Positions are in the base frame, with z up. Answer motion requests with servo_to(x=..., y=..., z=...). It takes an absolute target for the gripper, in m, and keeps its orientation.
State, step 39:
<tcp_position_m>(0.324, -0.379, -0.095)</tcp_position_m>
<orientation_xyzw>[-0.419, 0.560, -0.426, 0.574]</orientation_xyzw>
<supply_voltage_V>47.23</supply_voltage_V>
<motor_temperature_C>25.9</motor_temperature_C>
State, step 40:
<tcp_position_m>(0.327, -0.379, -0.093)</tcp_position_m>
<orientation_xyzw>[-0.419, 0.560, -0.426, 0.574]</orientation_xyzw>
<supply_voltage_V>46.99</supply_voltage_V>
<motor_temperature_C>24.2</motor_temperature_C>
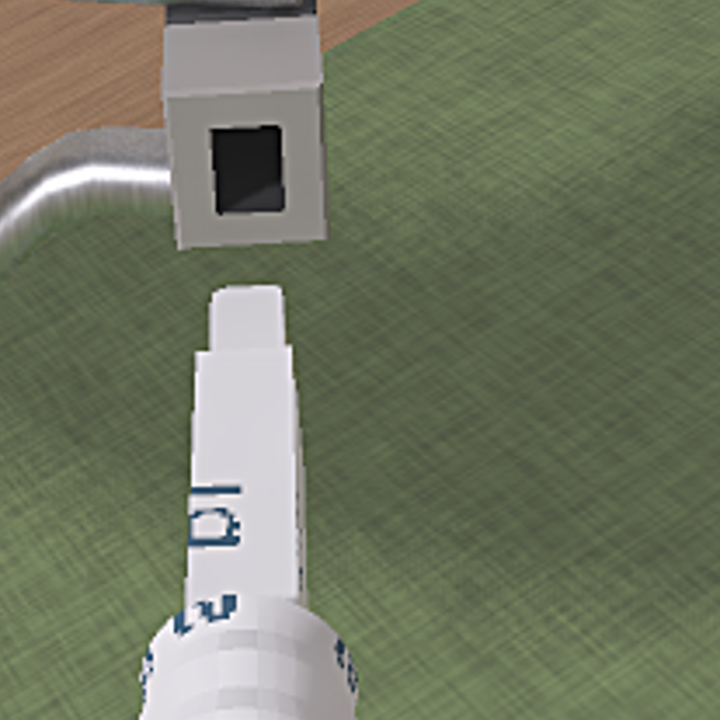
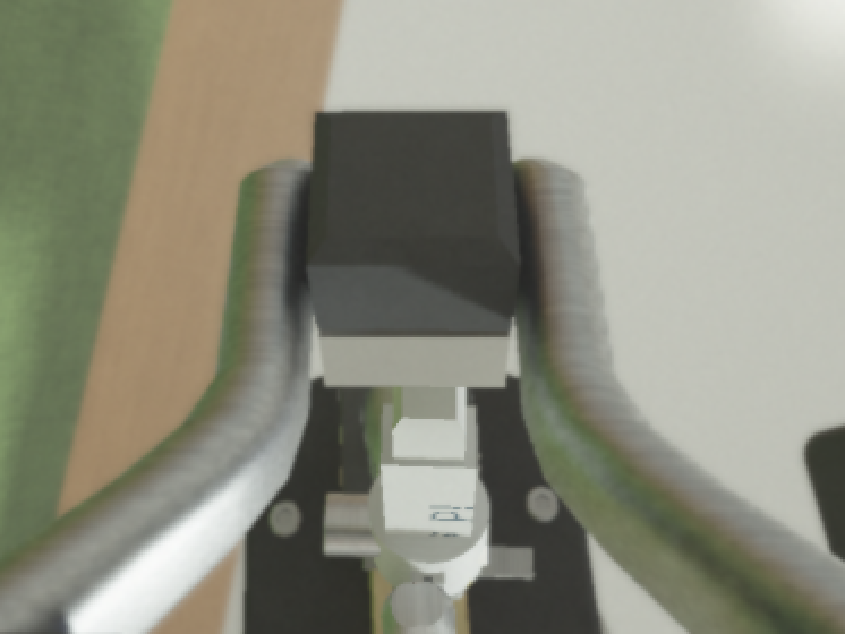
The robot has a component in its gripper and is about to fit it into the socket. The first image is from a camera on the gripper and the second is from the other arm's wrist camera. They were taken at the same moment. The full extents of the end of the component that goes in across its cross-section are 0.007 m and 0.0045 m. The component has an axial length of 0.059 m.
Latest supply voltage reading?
46.99 V
